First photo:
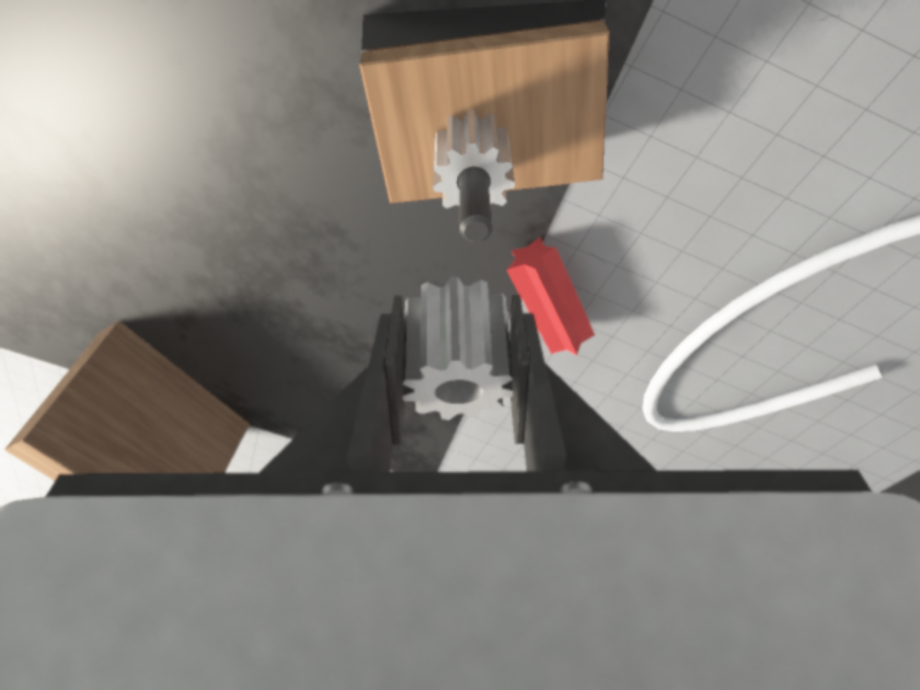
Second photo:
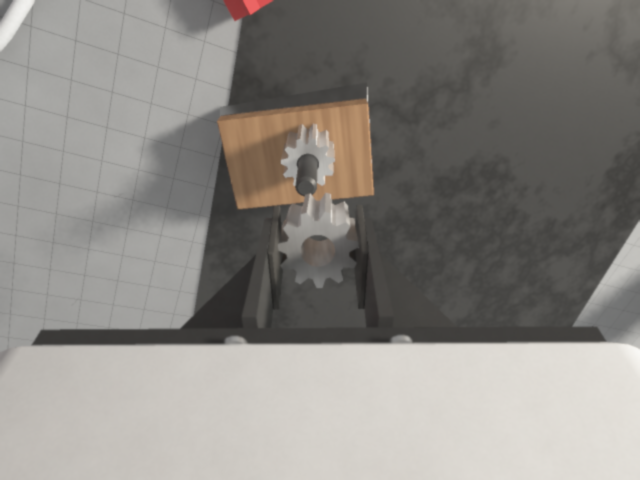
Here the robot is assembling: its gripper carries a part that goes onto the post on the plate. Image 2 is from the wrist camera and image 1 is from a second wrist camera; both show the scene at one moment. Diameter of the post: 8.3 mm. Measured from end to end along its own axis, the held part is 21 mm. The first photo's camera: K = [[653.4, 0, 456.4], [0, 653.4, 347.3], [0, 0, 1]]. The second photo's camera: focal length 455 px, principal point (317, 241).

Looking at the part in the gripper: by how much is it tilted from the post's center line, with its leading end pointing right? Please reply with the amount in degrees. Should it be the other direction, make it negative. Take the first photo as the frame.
0
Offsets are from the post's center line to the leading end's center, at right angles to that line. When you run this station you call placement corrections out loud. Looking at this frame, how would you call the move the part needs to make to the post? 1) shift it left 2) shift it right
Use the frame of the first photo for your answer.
2
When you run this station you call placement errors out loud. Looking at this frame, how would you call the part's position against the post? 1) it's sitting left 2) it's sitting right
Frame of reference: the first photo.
1
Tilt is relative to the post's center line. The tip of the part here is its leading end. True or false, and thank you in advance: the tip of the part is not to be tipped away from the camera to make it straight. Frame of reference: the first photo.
False
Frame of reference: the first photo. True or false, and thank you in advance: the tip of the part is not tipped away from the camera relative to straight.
True
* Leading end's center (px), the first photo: (456, 311)
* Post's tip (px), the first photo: (476, 231)
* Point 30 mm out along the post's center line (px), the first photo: (480, 310)
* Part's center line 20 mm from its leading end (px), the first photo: (458, 389)
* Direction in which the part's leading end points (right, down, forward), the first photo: [-0.02, -0.82, 0.57]
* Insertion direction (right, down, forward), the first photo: [-0.01, -0.70, 0.71]
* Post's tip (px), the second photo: (306, 188)
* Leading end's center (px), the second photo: (319, 226)
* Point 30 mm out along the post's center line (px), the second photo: (302, 227)
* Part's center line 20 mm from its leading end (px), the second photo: (317, 250)
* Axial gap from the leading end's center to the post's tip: 30.1 mm
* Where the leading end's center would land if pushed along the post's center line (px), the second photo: (320, 187)
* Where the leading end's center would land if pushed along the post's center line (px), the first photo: (455, 231)
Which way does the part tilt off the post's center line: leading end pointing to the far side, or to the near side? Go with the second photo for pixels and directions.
Far side
